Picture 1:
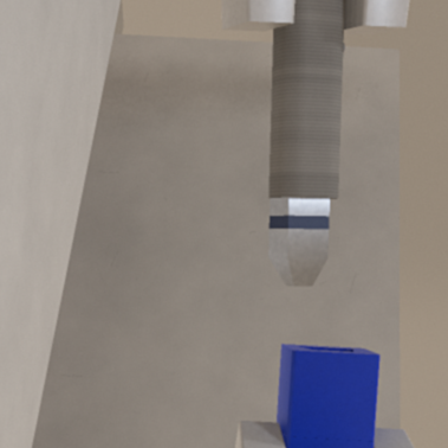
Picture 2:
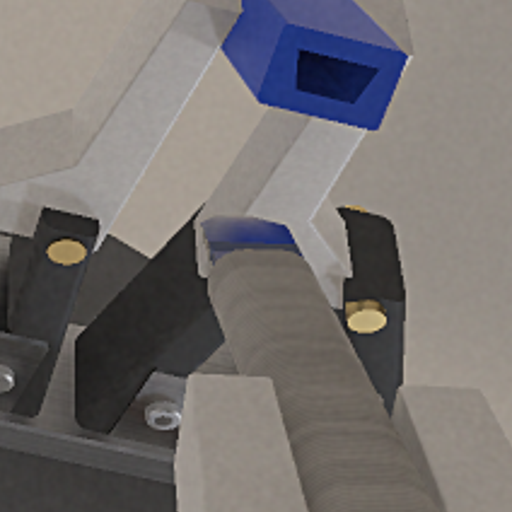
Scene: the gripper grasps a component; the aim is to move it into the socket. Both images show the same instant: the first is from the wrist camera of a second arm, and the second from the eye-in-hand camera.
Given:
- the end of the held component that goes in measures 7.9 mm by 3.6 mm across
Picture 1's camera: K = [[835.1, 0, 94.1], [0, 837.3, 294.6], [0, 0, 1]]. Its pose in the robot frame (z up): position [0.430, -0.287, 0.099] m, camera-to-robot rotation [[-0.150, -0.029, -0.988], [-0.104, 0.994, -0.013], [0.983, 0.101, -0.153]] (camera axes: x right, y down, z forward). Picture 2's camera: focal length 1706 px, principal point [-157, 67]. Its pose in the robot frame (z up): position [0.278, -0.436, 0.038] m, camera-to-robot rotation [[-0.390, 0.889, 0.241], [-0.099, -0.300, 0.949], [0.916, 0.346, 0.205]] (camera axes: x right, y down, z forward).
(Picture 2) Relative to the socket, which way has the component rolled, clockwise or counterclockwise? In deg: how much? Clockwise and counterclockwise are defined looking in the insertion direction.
counterclockwise, 13°

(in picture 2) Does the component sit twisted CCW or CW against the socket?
It sits twisted 13° CCW.

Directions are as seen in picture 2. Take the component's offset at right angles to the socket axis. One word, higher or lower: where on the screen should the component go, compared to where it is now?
higher

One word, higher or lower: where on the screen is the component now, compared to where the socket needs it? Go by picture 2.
lower

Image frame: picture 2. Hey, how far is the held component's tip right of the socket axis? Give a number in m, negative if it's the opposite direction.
-0.0112

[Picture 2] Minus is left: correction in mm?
11.2 mm

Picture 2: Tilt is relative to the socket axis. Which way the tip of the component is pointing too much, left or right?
It points too much to the right.

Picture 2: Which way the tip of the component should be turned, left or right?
It should be turned to the left.
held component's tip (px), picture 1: [300, 286]
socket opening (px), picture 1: [329, 349]
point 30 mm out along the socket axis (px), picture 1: [342, 148]
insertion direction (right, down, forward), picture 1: [-0.05, 1.00, 0.05]
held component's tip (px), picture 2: [232, 223]
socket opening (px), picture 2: [332, 78]
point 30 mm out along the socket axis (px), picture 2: [444, 210]
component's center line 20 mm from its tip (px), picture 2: [281, 330]
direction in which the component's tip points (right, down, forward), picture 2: [0.01, -0.36, 0.93]
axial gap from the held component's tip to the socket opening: 0.0096 m
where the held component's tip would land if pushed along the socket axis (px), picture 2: [208, 181]
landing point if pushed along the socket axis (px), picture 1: [296, 357]

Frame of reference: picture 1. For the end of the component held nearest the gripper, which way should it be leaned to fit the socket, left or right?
right
